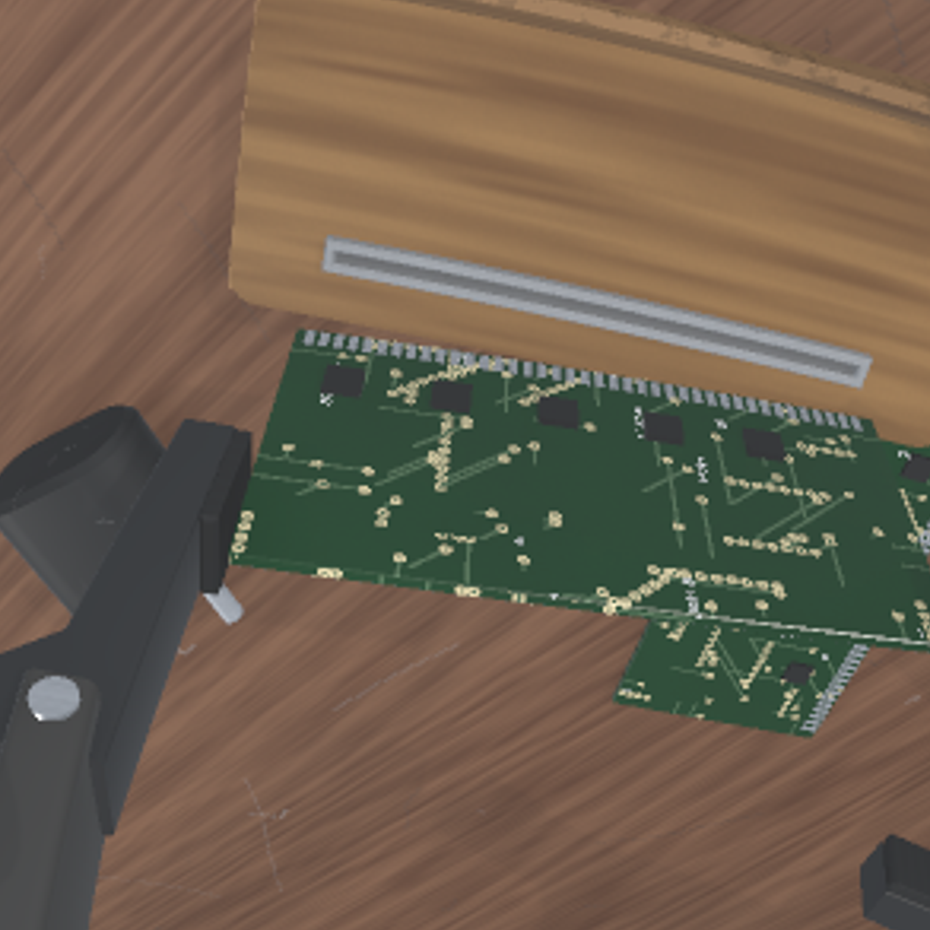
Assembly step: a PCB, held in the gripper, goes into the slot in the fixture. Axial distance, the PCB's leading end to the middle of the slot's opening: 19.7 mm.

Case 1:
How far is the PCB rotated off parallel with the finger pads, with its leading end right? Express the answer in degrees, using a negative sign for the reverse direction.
-3.4
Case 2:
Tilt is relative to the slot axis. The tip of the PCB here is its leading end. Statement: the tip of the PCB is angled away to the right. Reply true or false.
false
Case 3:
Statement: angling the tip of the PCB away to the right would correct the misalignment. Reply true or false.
true
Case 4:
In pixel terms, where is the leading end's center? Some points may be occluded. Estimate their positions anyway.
(593, 376)
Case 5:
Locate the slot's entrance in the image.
(599, 312)
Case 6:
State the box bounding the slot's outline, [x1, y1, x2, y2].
[343, 254, 849, 376]
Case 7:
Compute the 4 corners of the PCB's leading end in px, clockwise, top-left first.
(311, 329), (859, 416), (856, 425), (310, 339)
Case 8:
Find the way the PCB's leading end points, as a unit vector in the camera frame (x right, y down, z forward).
[-0.06, -0.65, 0.76]
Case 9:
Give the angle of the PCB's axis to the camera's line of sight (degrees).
31.5
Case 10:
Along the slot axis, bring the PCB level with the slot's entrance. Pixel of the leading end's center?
(599, 312)
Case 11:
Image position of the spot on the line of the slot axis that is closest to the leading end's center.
(593, 376)
